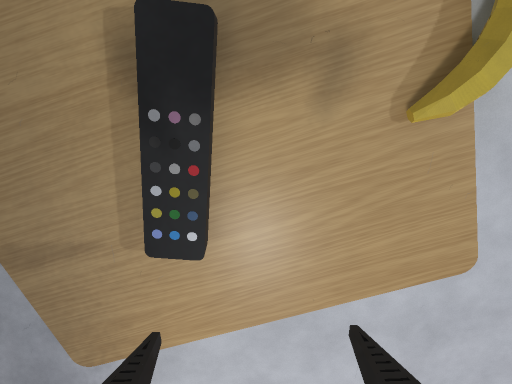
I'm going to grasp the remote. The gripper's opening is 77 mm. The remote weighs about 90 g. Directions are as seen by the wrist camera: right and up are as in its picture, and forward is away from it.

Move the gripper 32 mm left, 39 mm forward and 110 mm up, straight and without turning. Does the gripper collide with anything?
No.

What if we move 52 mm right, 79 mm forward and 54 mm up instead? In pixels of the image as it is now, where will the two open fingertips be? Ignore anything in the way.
(275, 199) and (387, 196)

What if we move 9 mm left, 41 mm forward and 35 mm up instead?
(168, 236) and (308, 232)

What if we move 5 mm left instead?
(148, 336) and (336, 330)

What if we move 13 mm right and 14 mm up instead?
(193, 302) and (382, 296)
